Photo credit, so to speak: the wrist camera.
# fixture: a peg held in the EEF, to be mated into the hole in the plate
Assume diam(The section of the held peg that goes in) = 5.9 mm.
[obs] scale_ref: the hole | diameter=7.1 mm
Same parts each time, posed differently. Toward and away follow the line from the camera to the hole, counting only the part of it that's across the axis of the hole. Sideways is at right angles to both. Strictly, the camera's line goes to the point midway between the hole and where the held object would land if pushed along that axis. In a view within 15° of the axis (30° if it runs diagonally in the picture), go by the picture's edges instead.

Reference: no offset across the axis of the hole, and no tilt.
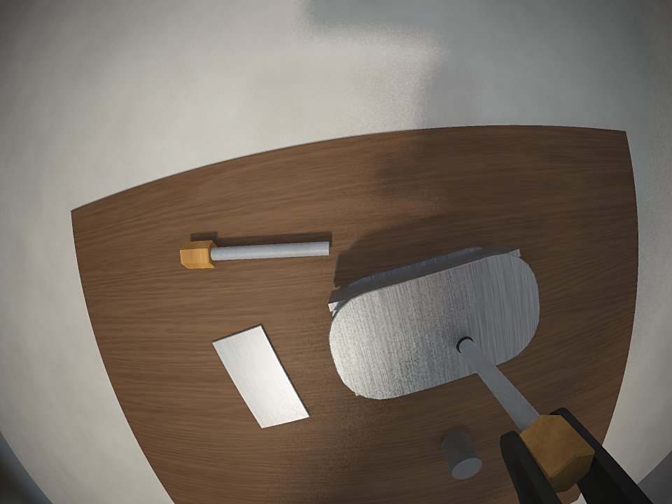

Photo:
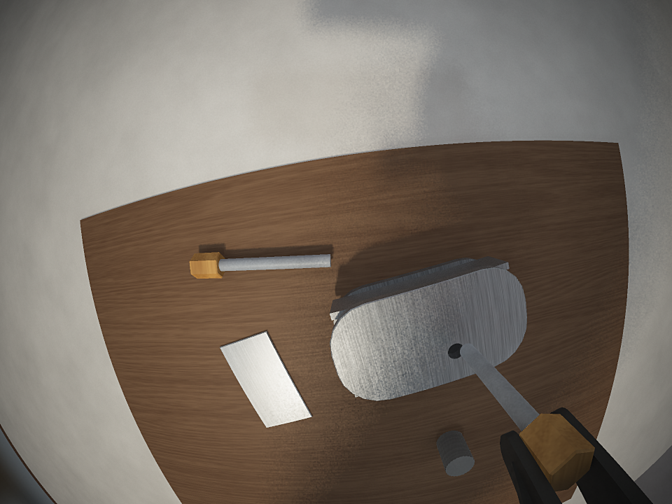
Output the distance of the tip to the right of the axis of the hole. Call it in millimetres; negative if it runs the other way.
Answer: +4

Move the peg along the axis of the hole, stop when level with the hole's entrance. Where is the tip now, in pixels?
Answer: (458, 340)

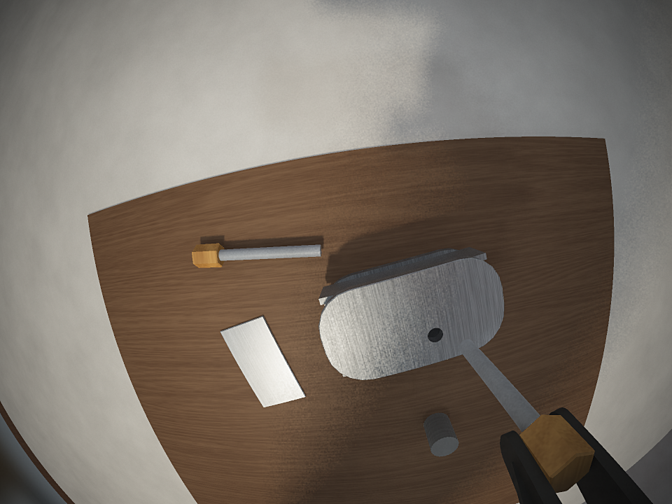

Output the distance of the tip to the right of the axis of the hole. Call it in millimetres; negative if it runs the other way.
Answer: +6

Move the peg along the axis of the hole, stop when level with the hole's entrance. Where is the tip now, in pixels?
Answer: (449, 324)

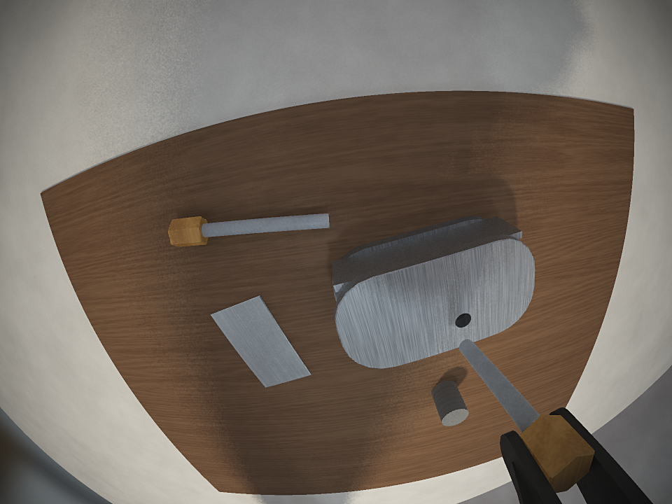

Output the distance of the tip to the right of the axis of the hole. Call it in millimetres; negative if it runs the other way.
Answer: -4

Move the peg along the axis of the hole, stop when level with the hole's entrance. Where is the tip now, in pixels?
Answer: (455, 327)

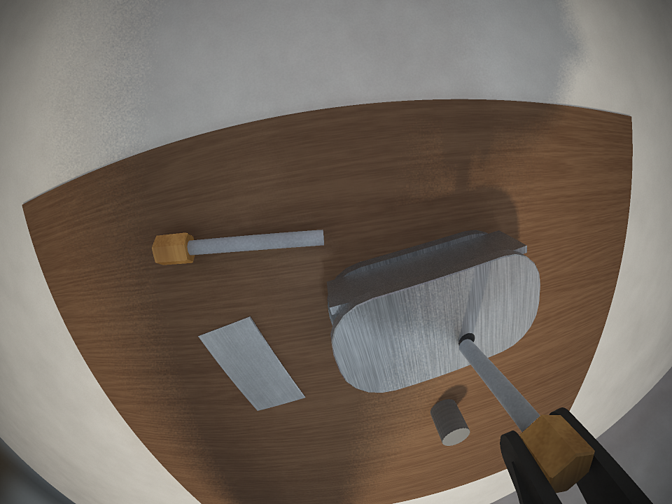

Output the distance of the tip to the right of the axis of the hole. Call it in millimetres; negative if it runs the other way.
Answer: -1

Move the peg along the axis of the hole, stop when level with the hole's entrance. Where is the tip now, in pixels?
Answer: (463, 342)
